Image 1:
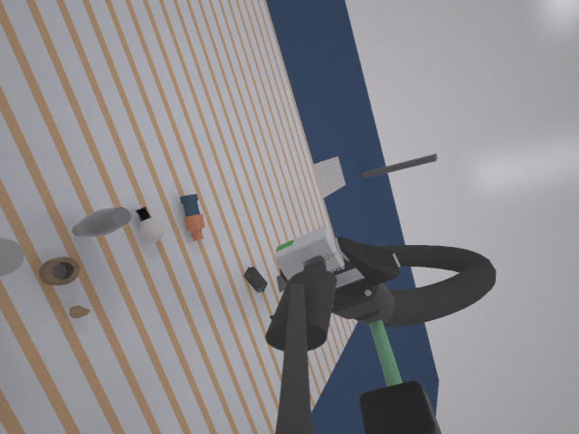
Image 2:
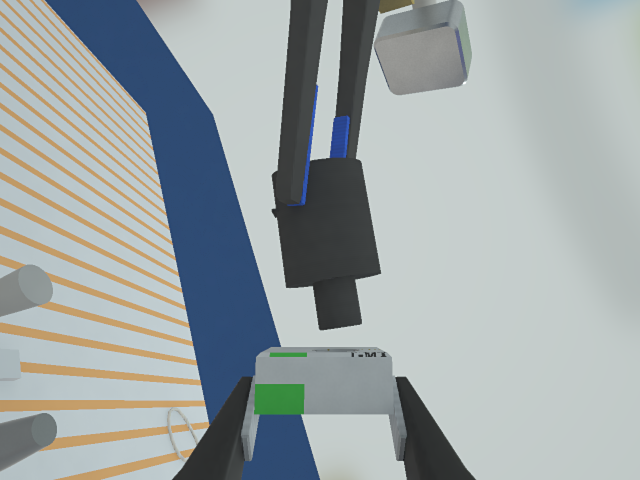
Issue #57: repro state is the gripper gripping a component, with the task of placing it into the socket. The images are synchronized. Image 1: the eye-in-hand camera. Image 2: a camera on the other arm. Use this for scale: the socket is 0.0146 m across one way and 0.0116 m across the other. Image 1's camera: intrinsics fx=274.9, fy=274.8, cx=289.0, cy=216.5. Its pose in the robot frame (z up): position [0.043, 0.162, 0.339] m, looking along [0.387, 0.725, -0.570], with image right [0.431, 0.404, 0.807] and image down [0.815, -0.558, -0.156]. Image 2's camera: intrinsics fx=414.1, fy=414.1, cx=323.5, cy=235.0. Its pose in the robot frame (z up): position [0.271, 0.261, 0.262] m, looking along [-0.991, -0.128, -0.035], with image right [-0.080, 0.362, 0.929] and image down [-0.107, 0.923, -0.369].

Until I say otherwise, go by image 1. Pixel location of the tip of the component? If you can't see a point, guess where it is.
(315, 267)
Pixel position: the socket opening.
(314, 264)
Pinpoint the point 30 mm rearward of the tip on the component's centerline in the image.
(305, 302)
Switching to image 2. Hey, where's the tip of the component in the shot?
(340, 327)
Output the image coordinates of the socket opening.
(335, 350)
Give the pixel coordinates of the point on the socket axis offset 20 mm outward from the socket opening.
(334, 284)
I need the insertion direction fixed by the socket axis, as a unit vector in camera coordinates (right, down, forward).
[0.00, 0.98, -0.20]
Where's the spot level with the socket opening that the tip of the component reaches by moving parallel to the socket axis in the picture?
(341, 349)
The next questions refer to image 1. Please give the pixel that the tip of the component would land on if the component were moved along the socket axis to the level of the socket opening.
(316, 262)
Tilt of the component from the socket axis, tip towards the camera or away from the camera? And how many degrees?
towards, 4°
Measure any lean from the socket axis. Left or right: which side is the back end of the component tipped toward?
Left
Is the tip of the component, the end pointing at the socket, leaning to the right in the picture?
Yes
